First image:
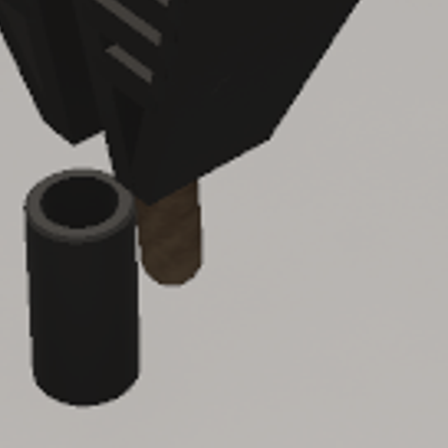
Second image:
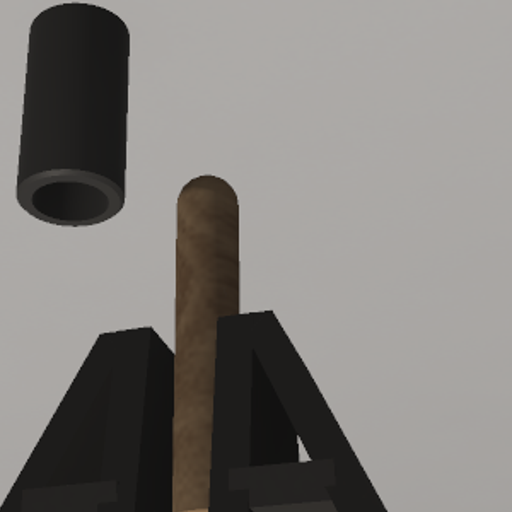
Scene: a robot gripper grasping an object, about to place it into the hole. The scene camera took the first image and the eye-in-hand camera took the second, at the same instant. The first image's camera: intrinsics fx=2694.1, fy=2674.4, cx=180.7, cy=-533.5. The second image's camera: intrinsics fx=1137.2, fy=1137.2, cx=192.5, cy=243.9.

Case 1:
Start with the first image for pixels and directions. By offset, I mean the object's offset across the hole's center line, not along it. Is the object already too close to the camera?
Yes
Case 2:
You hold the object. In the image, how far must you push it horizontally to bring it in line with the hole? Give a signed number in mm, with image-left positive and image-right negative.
+8.5 mm
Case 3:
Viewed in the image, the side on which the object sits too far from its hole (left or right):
Right
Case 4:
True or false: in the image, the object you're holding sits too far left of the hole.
False
